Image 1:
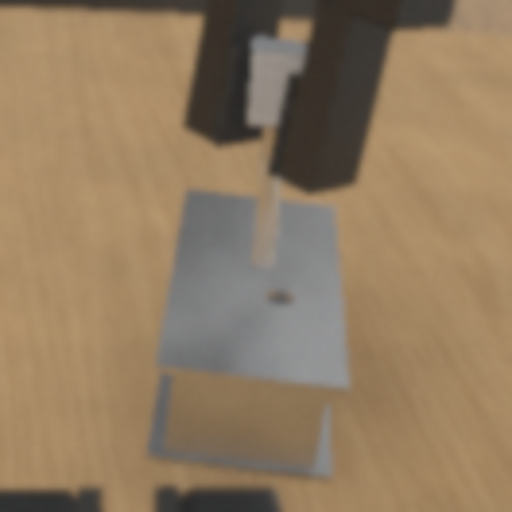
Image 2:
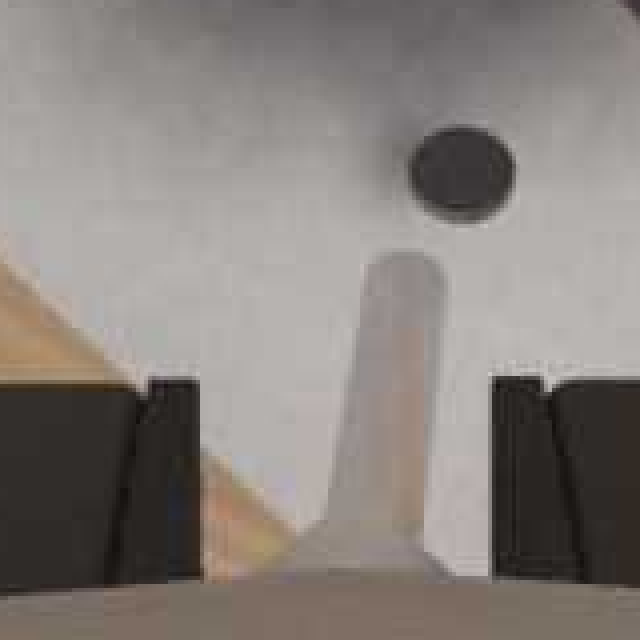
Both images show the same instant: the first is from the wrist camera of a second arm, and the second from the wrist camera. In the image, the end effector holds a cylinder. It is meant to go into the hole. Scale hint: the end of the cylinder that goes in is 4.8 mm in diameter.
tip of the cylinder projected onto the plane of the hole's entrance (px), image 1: (258, 295)
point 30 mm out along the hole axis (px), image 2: (472, 446)
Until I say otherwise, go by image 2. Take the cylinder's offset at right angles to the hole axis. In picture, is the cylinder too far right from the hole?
No
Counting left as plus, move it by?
-3.3 mm
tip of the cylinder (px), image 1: (262, 265)
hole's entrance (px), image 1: (279, 297)
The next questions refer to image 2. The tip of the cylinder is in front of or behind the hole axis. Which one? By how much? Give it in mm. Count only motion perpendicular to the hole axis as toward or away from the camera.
3.2 mm behind
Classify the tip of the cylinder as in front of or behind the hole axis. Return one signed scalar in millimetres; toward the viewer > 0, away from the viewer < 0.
-3.2
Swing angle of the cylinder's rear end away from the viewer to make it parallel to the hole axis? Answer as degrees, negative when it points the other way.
0.1
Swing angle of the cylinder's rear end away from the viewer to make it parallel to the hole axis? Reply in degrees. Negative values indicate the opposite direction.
0.1
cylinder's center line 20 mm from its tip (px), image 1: (270, 177)
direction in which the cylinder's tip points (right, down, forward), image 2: [0.08, -0.32, 0.94]
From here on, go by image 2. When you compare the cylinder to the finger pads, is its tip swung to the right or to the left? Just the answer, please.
right
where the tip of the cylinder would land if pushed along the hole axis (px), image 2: (407, 225)
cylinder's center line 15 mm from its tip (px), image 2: (387, 422)
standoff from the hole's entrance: 7.4 mm
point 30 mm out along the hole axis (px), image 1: (298, 170)
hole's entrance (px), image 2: (462, 175)
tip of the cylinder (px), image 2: (406, 284)
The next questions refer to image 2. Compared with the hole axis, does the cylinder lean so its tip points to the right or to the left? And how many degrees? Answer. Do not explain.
3.5° right
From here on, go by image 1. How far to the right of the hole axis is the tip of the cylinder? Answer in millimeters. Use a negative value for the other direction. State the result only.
-4.6
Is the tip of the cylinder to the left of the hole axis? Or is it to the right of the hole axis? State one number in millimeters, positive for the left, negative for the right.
4.6
